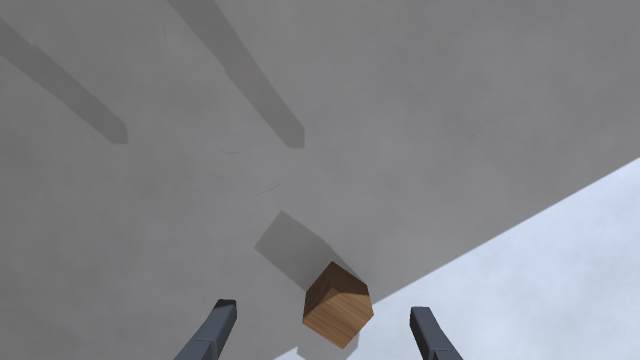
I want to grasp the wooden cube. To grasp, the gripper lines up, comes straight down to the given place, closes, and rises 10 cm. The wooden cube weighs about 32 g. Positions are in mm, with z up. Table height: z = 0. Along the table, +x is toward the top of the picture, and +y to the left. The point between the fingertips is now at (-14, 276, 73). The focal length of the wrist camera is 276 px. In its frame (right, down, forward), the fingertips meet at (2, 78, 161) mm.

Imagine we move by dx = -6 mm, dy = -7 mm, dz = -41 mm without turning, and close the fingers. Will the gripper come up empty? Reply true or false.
true
